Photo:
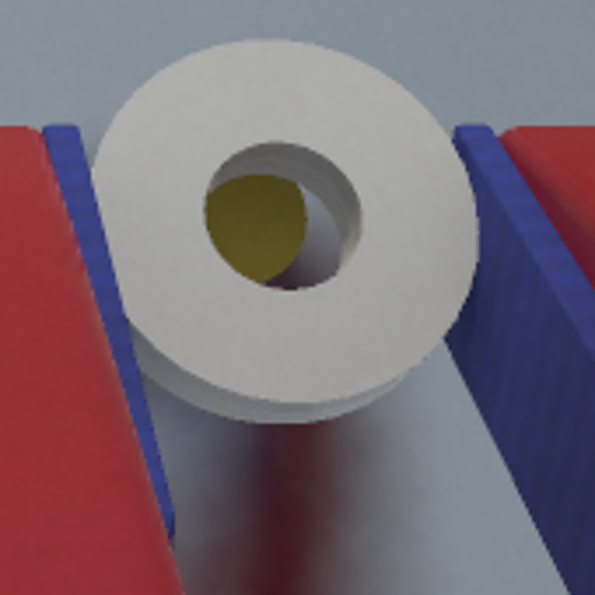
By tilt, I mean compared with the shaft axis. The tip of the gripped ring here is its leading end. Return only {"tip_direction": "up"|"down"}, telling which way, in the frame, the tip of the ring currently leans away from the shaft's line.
{"tip_direction": "down"}
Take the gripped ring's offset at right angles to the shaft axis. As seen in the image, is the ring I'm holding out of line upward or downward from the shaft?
downward
